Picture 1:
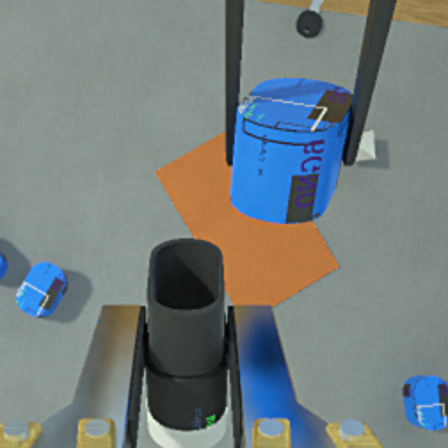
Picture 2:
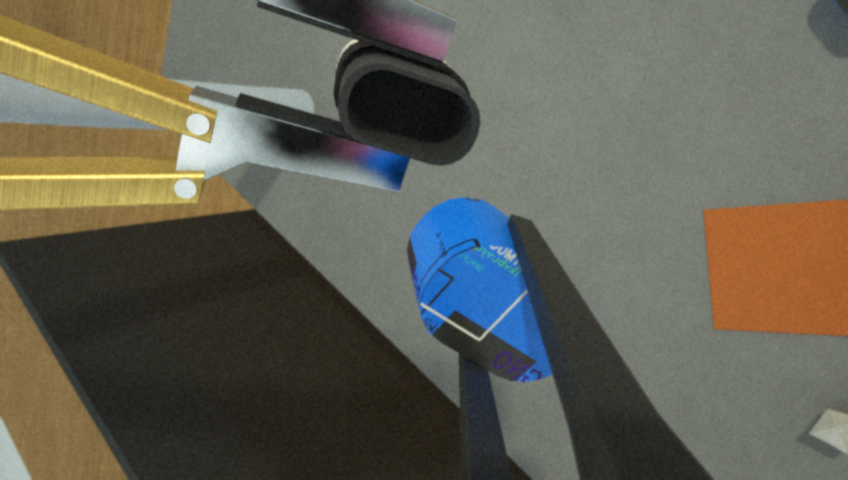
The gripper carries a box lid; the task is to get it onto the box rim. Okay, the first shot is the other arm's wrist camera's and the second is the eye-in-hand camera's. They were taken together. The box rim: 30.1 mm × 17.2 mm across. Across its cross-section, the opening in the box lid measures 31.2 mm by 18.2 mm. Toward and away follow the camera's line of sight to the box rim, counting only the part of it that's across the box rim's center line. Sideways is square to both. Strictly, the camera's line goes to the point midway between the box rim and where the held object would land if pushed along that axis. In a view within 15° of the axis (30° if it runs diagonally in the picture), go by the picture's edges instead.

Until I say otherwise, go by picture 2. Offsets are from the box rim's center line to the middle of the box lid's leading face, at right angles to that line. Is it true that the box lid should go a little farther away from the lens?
No

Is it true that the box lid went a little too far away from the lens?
Yes

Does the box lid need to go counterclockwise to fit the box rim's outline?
Yes

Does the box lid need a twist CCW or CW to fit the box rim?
It needs a 20° twist CCW.

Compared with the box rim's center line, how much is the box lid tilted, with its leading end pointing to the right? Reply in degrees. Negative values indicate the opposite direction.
0

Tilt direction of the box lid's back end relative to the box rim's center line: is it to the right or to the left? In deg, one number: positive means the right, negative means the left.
0

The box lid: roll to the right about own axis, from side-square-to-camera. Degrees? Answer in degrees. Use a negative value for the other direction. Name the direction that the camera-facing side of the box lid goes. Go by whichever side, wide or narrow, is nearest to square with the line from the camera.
-26

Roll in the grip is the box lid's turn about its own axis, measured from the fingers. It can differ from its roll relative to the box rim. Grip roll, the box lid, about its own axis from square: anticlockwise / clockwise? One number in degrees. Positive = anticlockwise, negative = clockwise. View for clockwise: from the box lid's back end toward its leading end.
-20

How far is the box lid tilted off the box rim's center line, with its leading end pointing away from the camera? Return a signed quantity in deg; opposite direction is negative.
-4

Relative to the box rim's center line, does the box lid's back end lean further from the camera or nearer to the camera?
further

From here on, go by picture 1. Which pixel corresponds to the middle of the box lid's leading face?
(285, 190)

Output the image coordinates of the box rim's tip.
(186, 273)

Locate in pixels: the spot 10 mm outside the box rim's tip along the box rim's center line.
(185, 236)

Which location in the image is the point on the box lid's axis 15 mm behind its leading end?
(293, 130)

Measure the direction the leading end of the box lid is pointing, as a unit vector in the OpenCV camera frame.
[-0.04, 0.78, 0.62]

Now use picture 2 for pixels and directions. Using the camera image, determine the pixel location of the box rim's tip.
(410, 116)

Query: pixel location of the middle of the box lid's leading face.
(482, 261)

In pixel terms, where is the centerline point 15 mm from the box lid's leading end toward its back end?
(499, 299)

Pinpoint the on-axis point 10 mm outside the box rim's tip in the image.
(415, 127)

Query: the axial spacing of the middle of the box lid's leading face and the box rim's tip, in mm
8.1

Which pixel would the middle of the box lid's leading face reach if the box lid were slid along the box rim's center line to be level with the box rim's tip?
(475, 246)

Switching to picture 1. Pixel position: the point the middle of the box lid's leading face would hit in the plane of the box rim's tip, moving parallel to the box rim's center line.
(282, 219)

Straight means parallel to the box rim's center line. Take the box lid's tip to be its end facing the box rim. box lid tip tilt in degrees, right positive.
-2

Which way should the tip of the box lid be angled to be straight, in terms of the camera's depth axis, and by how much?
Away from the camera, 3°

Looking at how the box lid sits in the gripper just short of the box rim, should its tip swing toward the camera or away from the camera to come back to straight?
Its tip should swing 3° away from the camera.
